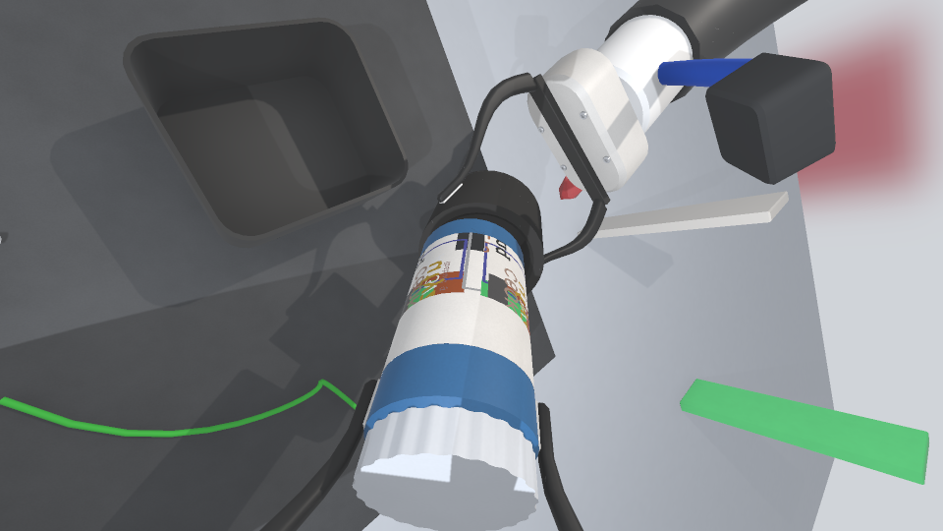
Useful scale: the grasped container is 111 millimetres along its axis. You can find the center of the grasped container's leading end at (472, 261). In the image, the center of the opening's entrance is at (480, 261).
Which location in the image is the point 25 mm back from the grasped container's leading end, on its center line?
(468, 292)
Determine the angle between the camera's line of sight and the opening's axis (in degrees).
34
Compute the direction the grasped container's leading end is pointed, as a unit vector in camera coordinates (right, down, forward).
[0.07, -0.59, 0.80]
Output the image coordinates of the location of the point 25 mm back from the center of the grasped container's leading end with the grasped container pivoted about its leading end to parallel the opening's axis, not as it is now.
(465, 291)
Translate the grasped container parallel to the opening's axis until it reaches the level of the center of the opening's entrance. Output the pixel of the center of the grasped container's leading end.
(475, 247)
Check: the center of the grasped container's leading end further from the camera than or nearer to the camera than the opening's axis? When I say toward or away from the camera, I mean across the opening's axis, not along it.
nearer
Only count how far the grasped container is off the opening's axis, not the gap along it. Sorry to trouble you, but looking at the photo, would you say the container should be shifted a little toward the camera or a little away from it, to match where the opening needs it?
away
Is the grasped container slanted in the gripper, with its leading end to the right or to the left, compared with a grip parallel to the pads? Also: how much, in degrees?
1 degree left
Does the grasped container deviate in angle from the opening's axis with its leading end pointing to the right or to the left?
left
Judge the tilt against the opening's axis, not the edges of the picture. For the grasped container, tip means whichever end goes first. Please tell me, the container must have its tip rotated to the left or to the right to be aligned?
To the right.
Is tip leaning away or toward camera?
toward
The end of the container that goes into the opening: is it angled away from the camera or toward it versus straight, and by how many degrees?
Toward the camera, 2°
